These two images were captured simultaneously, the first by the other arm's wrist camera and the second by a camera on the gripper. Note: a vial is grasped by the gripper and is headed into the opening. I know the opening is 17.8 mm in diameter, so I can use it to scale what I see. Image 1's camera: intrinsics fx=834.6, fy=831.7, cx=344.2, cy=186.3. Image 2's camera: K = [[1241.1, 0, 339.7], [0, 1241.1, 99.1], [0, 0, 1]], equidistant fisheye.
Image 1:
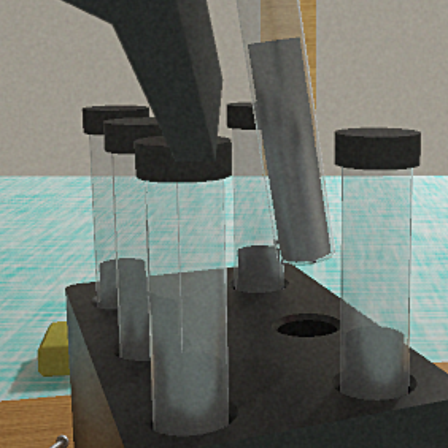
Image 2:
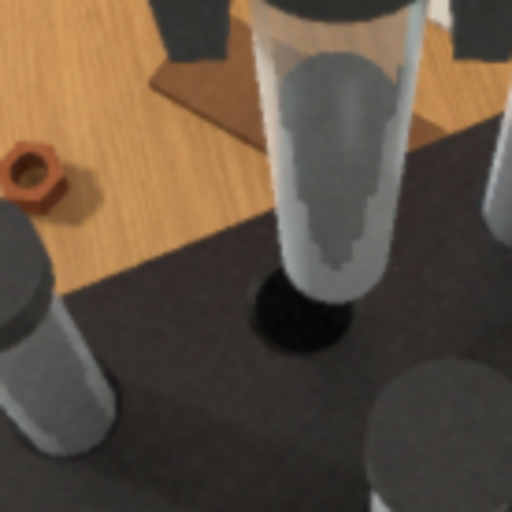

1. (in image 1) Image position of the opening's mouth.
x=307, y=324
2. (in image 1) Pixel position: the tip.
x=306, y=258
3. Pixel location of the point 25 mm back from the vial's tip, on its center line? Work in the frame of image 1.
x=293, y=172
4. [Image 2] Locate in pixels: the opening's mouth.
x=304, y=303
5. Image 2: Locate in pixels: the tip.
x=335, y=252
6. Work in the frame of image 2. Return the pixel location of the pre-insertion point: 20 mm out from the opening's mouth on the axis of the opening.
x=301, y=258
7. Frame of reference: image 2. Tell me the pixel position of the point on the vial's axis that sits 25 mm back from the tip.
x=336, y=206
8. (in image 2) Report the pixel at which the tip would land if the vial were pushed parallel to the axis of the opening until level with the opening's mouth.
x=335, y=302
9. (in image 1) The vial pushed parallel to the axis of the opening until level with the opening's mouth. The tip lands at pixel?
x=306, y=331
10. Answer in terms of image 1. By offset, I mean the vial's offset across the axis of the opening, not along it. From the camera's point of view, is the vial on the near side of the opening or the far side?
The near side.
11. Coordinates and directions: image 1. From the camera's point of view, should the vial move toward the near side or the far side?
Toward the far side.
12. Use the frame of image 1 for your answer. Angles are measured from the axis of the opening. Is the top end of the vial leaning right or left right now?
Left
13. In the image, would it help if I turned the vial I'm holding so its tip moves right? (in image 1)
No
